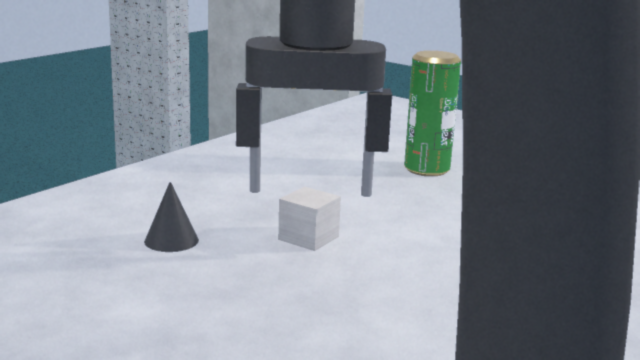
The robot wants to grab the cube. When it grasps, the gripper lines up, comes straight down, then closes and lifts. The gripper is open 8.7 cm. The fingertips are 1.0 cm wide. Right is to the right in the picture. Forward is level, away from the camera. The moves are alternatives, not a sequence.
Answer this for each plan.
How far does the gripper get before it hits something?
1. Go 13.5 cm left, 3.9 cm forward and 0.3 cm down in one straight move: All the way
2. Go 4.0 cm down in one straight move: All the way
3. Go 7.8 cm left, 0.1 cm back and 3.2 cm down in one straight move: About 3.8 cm
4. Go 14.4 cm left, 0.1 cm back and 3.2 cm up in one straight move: All the way
